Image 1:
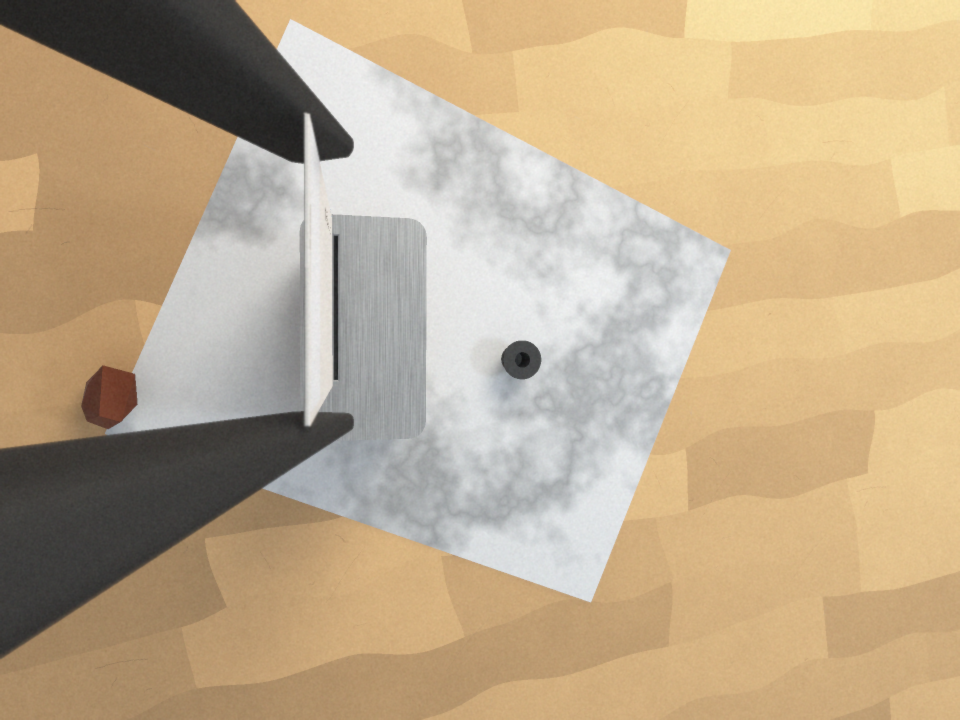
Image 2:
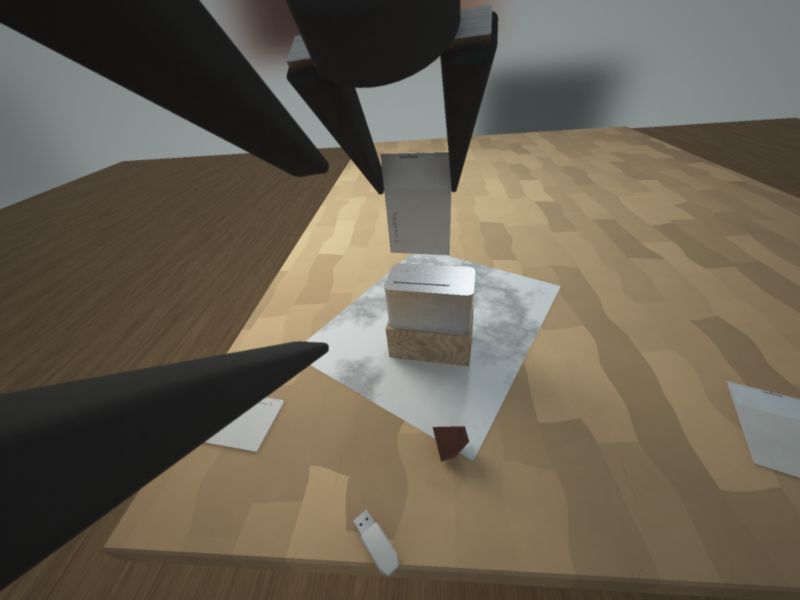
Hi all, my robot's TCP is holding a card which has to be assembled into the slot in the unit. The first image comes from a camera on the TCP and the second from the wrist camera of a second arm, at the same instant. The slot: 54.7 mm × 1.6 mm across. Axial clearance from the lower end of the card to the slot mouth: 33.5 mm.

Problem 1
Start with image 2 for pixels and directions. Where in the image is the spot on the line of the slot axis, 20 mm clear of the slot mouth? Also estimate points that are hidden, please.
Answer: (420, 266)
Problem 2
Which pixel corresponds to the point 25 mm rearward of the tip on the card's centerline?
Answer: (418, 228)
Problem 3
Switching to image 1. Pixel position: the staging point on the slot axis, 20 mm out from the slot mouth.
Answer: (333, 304)
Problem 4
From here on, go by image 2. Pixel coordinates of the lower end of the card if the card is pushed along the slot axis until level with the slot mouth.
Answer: (420, 283)
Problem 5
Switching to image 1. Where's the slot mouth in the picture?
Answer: (335, 308)
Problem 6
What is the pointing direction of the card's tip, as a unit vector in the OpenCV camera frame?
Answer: [-0.21, -0.04, 0.98]
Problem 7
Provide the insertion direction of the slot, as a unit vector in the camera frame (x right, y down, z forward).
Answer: [-0.21, -0.04, 0.98]
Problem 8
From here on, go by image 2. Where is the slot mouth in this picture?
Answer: (420, 283)
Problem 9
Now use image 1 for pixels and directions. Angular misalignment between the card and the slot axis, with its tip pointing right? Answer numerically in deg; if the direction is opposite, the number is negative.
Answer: 0
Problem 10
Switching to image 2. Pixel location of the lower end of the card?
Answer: (419, 253)
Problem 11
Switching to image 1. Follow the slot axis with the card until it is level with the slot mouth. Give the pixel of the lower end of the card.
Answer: (335, 308)
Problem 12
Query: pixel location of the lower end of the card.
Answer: (330, 302)
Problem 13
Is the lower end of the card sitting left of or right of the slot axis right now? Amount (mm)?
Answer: 0.2 mm left
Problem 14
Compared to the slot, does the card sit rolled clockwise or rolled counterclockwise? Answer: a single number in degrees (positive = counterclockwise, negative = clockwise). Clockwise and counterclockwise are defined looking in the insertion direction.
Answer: 0
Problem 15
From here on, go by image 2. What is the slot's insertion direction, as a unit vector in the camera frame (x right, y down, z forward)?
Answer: [0.07, 0.78, 0.62]
